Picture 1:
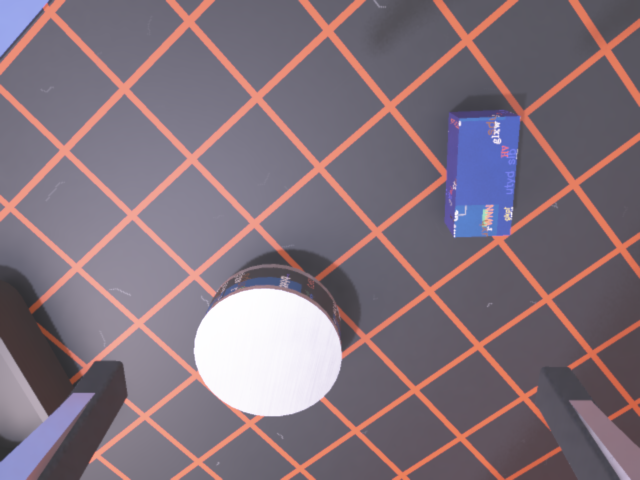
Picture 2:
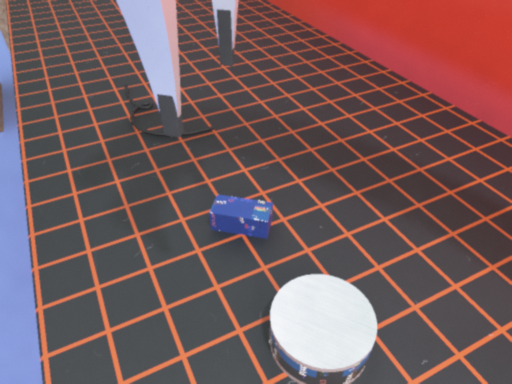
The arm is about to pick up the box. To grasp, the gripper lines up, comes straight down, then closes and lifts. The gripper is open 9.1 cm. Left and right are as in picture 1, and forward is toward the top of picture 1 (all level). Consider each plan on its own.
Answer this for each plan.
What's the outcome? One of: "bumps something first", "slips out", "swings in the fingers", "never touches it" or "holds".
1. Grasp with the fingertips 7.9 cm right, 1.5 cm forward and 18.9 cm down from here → holds
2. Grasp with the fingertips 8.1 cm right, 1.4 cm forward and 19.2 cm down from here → holds
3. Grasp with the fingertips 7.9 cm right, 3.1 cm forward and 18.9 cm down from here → holds
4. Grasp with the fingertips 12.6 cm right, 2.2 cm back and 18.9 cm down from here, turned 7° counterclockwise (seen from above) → bumps something first
